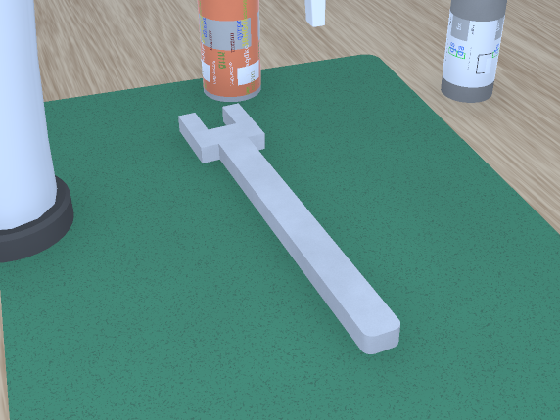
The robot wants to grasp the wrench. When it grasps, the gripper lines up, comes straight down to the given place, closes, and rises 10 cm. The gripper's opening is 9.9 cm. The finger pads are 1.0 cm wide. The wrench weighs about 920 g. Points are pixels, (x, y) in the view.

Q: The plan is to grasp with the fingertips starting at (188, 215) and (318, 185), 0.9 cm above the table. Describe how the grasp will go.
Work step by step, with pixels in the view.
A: Way in: clear.
The fingers overlap it by 0.6 cm from their tips.
Width at the pads: 2.4 cm
Once gripped, the pads press on it head-on.
Weight: about 920 g
Center of mass: (272, 198), 0.1 cm horizontally from the middle of where it's gripped
The pads can hold that.
Answer: It's held firmly, and lifts cleanly.
